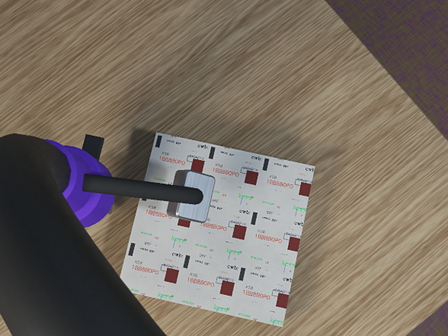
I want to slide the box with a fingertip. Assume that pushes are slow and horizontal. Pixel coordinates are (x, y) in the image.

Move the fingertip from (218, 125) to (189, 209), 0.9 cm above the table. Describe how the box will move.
It slides, and turns counterclockwise by about 20° (seen from above).
